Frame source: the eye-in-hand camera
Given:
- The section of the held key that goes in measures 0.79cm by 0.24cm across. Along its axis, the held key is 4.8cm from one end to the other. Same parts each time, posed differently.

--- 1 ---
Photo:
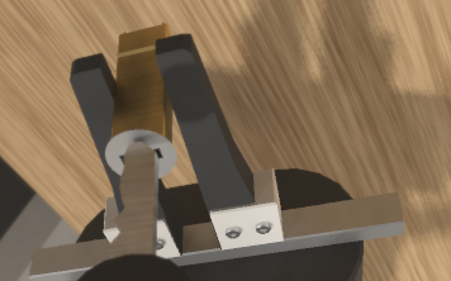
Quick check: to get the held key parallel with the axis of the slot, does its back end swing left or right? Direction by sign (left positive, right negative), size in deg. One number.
0
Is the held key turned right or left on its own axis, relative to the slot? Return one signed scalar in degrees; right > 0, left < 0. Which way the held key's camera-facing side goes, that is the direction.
1
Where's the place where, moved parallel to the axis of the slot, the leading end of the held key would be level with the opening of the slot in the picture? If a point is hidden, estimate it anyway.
(137, 142)

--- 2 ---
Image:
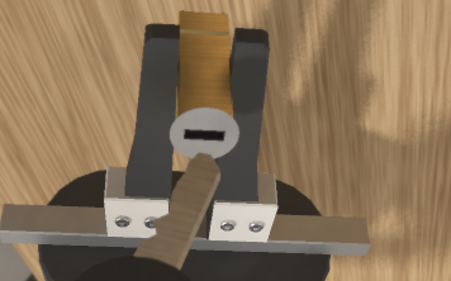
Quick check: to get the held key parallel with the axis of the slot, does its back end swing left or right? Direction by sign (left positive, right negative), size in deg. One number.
-20
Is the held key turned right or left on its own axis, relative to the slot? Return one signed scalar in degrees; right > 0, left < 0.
-9
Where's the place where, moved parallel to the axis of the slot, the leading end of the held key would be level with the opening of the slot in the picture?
(204, 120)

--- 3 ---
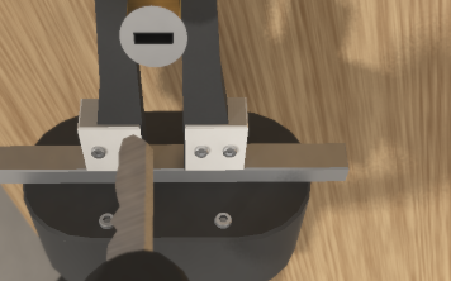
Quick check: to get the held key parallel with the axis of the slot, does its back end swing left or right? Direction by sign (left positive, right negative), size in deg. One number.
1
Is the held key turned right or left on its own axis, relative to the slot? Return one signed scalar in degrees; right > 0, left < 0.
-29
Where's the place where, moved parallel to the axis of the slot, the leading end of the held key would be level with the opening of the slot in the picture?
(137, 40)

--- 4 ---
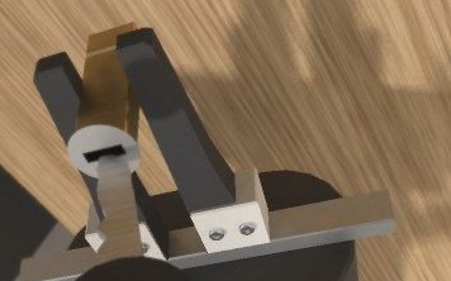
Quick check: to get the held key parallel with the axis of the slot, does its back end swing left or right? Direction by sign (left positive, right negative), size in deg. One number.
9
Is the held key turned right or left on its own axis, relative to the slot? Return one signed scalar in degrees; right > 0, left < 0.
11
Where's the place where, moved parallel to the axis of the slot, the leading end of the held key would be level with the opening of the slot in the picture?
(107, 158)

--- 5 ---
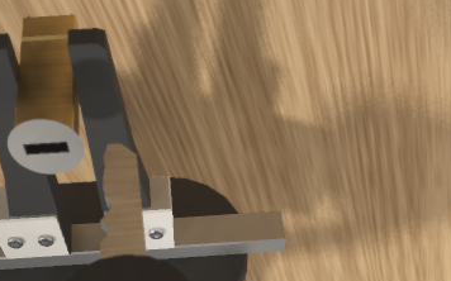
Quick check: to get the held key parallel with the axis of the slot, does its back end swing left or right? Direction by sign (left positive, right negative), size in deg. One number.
3
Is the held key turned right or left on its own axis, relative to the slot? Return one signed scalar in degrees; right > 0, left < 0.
3
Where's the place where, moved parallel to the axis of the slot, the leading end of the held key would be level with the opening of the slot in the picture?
(114, 147)

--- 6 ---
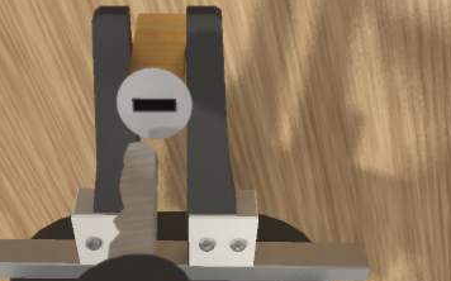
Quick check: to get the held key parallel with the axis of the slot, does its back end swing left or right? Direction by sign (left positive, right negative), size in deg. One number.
4
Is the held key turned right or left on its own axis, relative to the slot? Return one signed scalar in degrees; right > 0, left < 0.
-11
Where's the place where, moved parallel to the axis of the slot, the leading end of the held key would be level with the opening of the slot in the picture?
(138, 133)

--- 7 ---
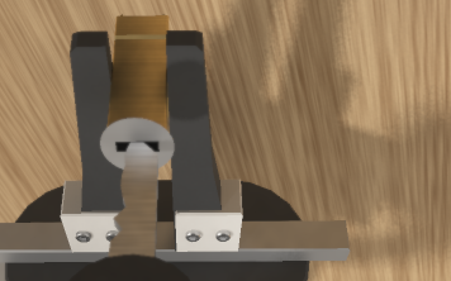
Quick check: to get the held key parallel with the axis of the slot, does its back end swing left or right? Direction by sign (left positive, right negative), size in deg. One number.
0
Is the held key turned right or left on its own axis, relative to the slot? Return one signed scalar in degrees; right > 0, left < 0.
0
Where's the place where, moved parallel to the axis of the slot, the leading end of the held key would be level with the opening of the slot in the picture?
(137, 146)
